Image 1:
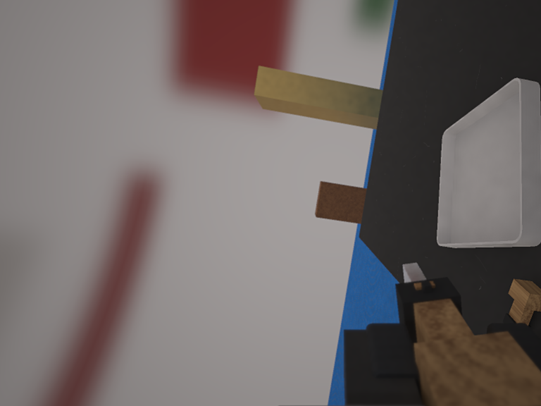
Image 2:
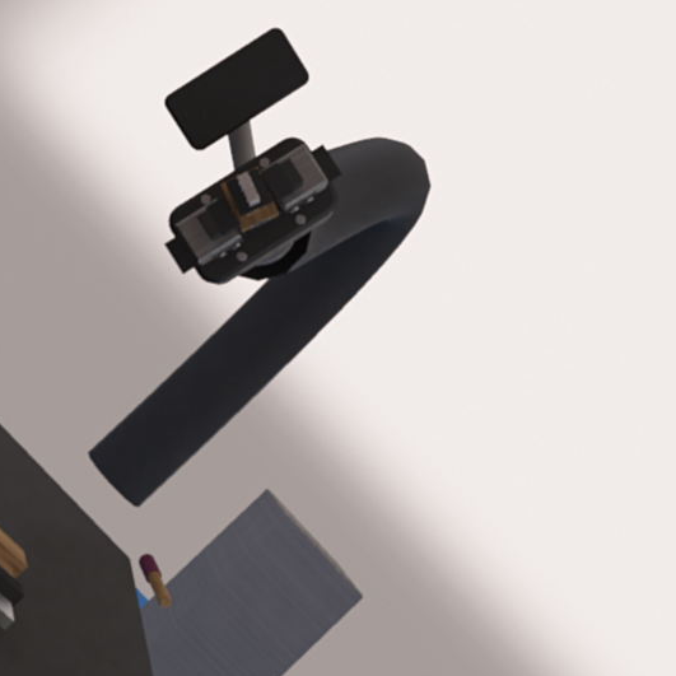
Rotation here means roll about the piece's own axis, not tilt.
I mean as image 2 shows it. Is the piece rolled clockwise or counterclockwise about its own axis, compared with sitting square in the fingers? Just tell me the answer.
clockwise

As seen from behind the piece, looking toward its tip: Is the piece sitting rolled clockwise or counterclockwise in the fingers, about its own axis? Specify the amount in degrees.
7.4° counterclockwise

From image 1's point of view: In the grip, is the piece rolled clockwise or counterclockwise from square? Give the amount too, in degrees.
7.4° counterclockwise

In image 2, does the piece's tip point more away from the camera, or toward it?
toward
